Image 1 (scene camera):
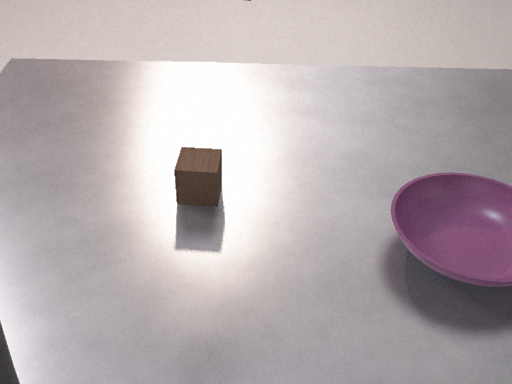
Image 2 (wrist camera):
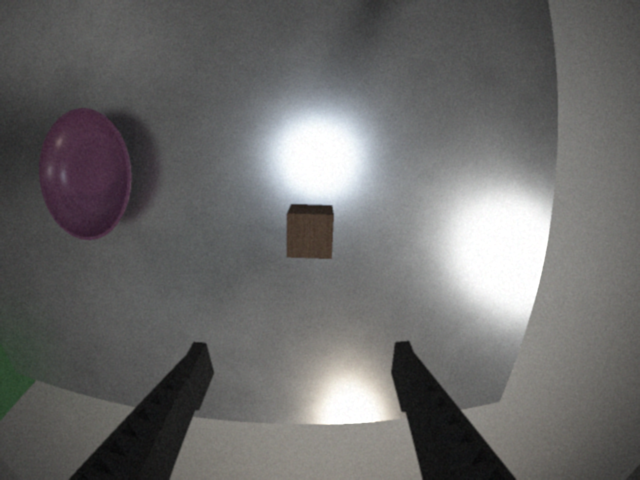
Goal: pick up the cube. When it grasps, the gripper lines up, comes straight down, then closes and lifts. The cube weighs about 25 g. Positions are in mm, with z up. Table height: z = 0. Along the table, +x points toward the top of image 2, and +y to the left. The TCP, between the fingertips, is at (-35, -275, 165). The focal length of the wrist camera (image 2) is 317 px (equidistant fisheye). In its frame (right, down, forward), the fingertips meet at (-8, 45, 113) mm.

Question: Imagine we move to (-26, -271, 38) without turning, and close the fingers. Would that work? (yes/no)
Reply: no
